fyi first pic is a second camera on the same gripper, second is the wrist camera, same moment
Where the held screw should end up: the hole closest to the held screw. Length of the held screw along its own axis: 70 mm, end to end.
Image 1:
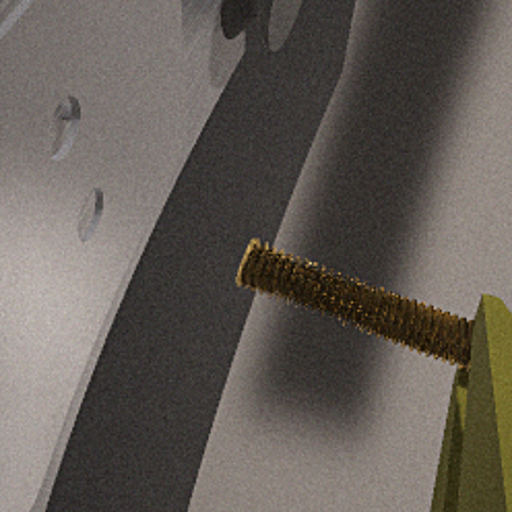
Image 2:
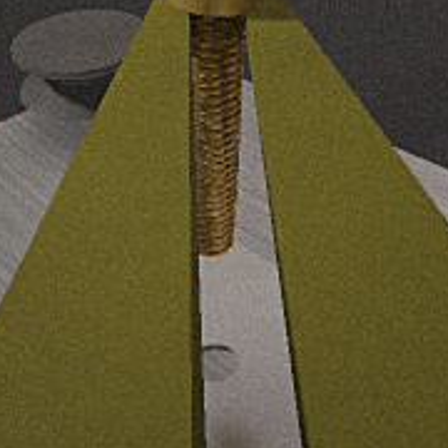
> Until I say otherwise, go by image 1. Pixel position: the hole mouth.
[90, 214]

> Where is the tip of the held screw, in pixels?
[244, 261]

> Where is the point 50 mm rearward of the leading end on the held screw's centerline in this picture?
[449, 338]

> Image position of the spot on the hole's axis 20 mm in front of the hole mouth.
[167, 237]

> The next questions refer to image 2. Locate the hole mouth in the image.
[214, 362]

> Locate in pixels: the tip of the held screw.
[208, 242]

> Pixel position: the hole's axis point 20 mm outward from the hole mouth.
[208, 308]

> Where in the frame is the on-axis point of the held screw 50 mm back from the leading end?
[215, 46]

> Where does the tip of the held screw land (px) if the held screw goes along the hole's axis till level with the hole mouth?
[220, 353]

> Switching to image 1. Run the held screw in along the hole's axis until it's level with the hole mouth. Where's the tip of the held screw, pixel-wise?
[96, 217]

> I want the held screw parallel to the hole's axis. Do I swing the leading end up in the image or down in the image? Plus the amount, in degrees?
Down, 4.9 deg

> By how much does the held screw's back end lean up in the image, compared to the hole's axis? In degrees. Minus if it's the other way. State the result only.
-4.9

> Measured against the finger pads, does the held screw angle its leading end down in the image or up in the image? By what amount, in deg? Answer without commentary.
Up, 6.0 deg

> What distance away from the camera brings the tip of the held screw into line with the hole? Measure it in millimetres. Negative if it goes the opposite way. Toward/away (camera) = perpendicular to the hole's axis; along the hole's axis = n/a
-3.5

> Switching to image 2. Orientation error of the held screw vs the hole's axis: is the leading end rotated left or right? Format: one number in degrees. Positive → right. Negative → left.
-5.7

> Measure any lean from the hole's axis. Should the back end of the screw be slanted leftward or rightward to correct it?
It should be slanted leftward.
